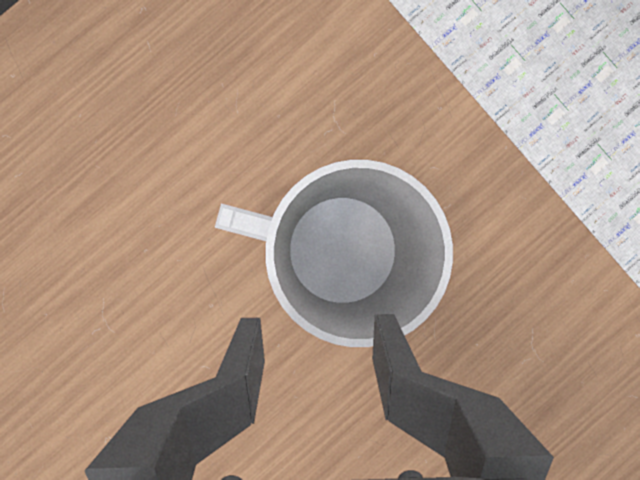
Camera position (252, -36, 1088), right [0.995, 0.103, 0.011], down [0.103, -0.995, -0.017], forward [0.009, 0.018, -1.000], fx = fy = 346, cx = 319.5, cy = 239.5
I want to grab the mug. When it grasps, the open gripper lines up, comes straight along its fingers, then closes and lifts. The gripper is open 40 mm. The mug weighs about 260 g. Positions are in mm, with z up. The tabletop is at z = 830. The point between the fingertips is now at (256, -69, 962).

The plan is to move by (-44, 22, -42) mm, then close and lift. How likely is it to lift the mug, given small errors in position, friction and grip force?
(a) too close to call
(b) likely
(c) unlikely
c

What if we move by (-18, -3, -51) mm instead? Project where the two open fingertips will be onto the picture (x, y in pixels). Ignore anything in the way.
(242, 315) and (321, 313)
